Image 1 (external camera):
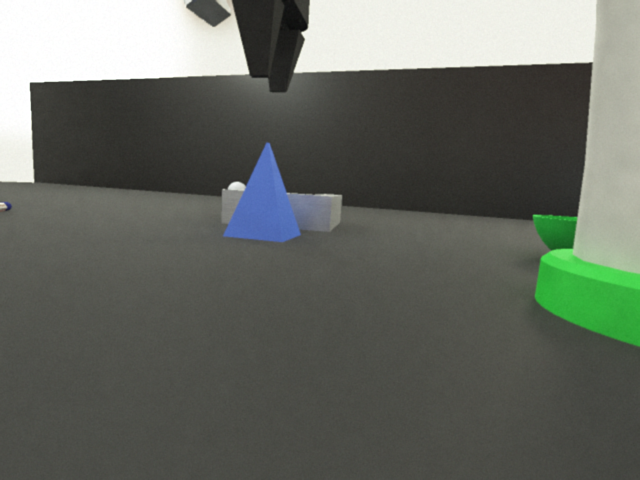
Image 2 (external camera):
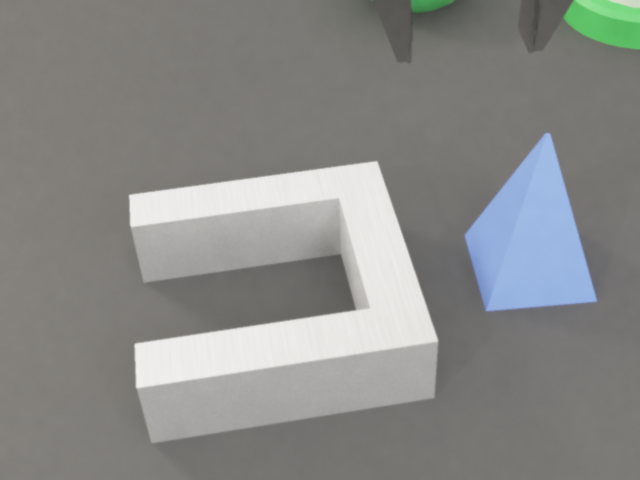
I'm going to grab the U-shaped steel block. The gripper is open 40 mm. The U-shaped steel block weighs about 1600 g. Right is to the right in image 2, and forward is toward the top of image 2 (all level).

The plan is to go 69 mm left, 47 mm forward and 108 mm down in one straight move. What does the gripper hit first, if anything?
The U-shaped steel block
